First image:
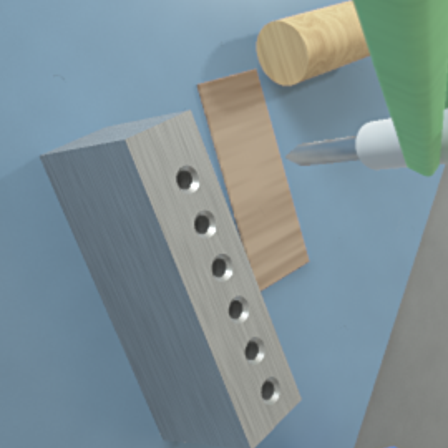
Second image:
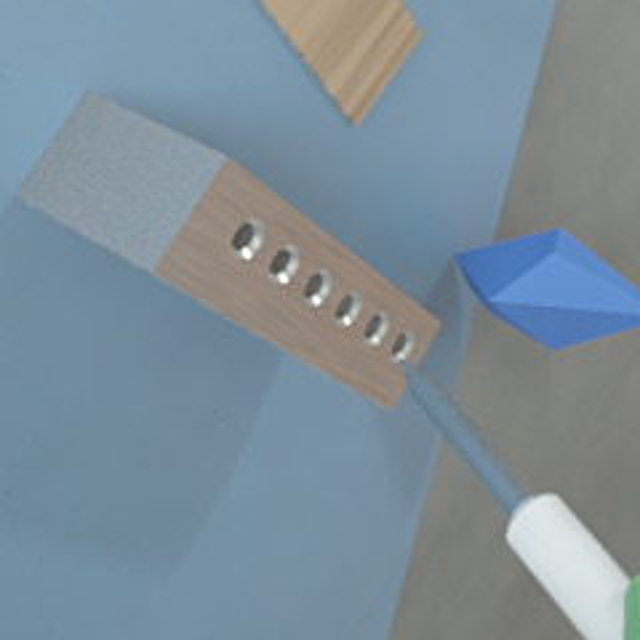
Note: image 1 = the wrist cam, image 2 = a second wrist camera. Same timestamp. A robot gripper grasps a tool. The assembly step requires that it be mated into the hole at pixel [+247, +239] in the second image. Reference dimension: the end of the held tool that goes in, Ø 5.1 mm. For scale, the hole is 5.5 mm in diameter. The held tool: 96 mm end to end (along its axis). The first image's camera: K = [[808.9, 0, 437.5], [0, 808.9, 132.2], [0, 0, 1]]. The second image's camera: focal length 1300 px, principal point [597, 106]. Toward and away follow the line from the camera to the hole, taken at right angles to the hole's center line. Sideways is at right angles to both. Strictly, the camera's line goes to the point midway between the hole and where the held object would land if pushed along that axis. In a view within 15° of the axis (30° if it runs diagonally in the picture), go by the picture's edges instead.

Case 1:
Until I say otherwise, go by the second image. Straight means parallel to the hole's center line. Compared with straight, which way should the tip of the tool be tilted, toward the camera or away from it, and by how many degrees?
Toward the camera, 6.2°
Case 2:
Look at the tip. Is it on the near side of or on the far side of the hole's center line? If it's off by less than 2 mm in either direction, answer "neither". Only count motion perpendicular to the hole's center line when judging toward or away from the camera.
near side
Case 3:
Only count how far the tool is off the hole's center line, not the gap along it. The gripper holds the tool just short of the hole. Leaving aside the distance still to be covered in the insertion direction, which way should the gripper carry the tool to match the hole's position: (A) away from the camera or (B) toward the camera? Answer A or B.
A
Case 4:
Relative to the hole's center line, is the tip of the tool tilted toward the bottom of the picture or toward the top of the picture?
up
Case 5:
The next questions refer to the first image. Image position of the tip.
[286, 157]
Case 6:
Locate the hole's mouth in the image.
[187, 179]
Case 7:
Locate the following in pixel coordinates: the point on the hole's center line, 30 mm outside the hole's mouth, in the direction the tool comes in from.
[267, 168]
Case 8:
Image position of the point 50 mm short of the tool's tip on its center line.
[413, 140]
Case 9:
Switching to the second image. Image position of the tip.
[400, 359]
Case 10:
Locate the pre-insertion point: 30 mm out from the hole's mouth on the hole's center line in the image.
[369, 301]
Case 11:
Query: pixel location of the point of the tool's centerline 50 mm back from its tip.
[585, 581]
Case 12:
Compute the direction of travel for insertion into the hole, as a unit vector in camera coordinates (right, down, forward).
[-0.83, -0.31, 0.46]
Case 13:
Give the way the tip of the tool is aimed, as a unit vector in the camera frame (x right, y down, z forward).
[-0.62, -0.52, 0.59]
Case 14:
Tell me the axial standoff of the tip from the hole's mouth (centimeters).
4.39 cm
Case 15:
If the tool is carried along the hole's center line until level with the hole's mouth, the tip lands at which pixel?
[216, 261]
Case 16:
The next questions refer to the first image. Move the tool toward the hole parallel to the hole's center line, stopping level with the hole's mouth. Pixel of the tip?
[164, 175]
